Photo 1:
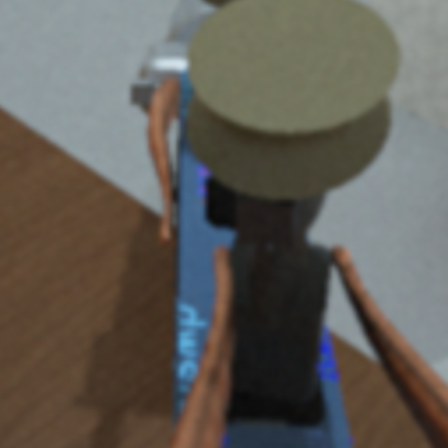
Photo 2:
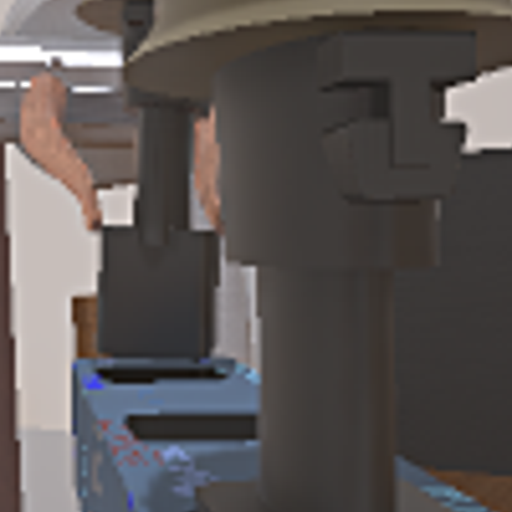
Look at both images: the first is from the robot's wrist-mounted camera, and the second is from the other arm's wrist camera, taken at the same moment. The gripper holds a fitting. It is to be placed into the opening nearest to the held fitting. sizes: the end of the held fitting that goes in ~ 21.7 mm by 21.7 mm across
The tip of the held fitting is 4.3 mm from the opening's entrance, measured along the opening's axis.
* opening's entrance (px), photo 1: [265, 375]
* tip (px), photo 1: [270, 356]
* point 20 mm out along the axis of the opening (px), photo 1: [275, 310]
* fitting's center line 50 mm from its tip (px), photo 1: [284, 172]
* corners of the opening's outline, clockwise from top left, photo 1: [208, 329], [312, 332], [330, 428], [211, 425]
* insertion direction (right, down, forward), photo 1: [-0.07, 0.89, 0.45]
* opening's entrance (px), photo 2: [160, 373]
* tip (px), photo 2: [157, 353]
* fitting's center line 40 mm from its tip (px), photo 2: [165, 149]
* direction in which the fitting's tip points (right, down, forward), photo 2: [-0.04, 1.00, 0.01]
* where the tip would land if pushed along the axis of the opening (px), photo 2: [157, 375]
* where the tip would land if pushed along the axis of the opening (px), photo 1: [268, 369]
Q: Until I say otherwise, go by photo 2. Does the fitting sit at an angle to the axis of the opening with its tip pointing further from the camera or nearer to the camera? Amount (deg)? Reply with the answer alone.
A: 0°
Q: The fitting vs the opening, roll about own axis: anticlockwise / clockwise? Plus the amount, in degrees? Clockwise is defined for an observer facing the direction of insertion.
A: clockwise, 16°
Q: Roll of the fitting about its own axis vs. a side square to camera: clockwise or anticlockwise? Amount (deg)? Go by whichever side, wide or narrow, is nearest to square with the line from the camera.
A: clockwise, 8°
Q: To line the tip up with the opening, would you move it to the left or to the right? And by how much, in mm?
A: right, 0.5 mm
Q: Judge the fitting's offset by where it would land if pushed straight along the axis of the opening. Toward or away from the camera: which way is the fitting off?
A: Toward the camera
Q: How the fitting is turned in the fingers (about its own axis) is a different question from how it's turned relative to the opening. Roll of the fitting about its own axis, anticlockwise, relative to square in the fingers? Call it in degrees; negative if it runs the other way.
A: -16
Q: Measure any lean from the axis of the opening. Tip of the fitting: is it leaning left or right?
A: Left.
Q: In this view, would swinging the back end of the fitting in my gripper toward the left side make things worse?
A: No
